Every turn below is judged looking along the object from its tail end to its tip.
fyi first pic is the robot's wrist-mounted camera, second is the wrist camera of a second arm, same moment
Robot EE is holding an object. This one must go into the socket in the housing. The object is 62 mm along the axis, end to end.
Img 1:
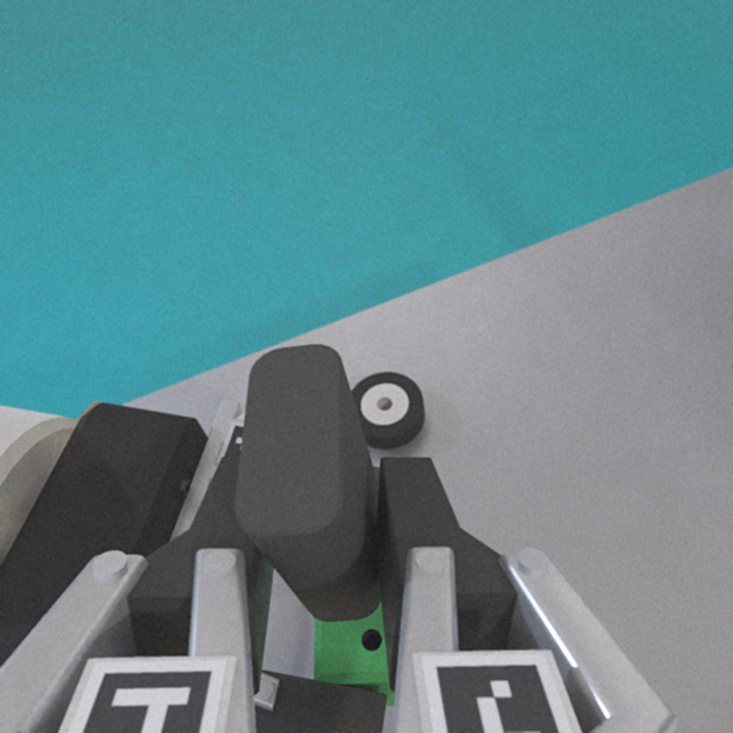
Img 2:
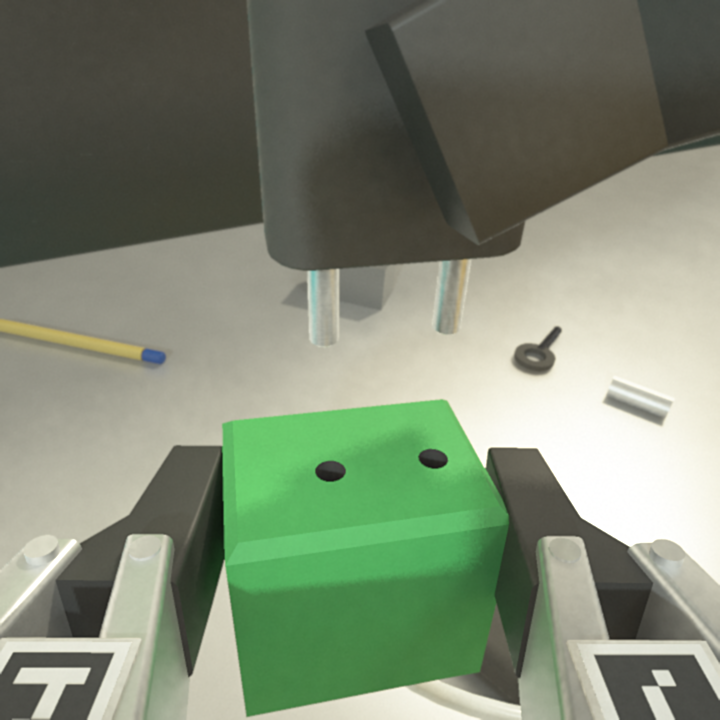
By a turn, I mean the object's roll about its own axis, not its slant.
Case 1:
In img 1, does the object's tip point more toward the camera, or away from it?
Away
